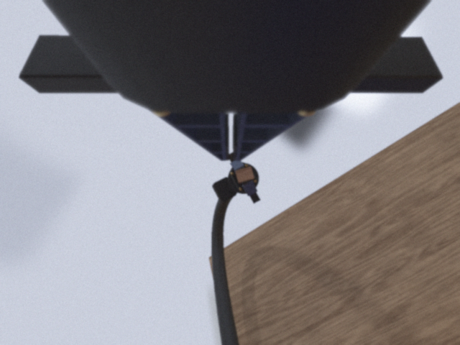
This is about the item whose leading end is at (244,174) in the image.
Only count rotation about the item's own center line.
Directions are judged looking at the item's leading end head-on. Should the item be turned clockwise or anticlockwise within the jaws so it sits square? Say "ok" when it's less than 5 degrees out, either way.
anticlockwise

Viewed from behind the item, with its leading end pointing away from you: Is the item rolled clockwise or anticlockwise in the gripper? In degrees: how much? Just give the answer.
13 degrees anticlockwise

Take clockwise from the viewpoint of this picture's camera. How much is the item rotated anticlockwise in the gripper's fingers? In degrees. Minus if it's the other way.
-13

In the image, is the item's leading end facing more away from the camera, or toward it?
toward
